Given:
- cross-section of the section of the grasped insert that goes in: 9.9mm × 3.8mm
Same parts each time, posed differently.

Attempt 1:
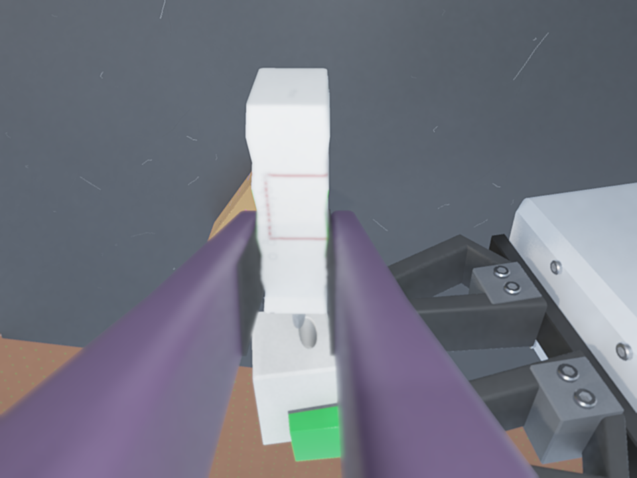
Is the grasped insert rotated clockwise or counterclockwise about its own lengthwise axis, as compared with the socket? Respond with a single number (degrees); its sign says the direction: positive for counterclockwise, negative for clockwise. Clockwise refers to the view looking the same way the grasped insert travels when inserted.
-8
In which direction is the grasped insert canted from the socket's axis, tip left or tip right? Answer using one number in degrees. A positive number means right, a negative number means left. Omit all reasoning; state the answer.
0
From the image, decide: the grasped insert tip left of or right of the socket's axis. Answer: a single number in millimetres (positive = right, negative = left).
-2
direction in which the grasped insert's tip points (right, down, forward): [0.00, 0.79, 0.62]

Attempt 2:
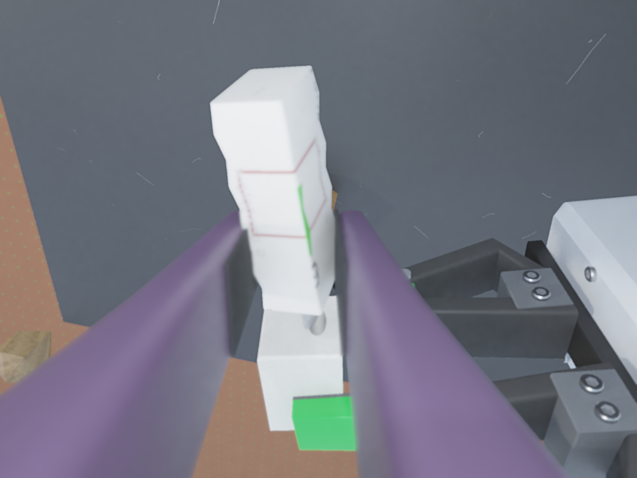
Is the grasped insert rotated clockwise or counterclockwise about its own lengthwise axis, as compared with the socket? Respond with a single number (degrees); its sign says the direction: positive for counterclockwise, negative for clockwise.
-15
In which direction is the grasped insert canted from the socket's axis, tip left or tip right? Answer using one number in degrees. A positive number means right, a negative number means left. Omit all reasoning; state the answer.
5
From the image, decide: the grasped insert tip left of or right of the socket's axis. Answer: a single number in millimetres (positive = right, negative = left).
-2
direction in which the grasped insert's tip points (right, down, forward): [0.13, 0.80, 0.58]

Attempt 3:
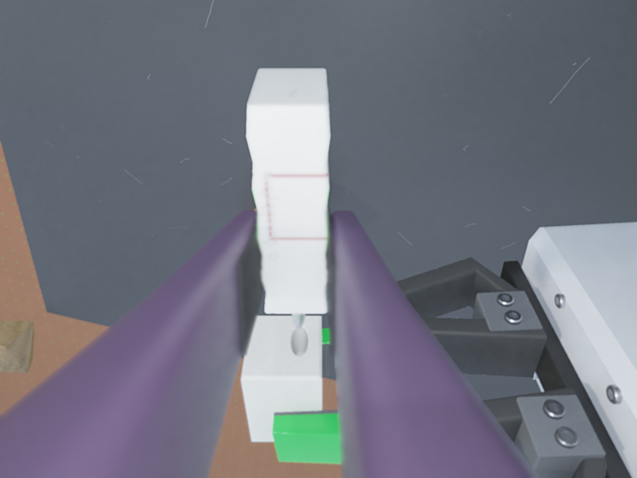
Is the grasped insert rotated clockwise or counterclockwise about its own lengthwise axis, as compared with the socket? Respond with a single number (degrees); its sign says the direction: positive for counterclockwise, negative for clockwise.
0
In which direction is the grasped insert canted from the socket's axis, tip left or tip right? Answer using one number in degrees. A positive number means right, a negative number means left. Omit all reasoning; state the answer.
0
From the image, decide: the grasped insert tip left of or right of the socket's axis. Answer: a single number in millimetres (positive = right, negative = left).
0
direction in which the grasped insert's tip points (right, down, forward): [0.00, 0.79, 0.62]
